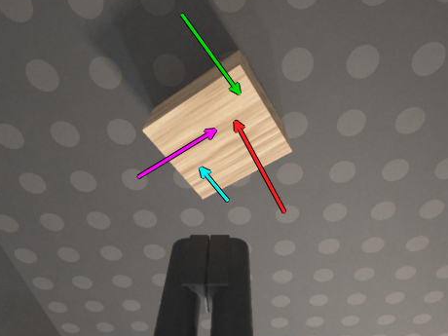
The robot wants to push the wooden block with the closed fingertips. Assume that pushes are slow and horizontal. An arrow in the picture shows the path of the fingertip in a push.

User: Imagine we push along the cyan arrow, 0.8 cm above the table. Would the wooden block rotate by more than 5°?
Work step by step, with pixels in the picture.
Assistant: The push goes from [227, 200] to [201, 168].
In the picture, it goes mostly up.
The center of mass is at [219, 128]. Projected to the push's height, it's at [220, 123].
The push's line passes left of the center of mass.
Pushing up, left of the center of mass, turns it clockwise.
Answer: Yes
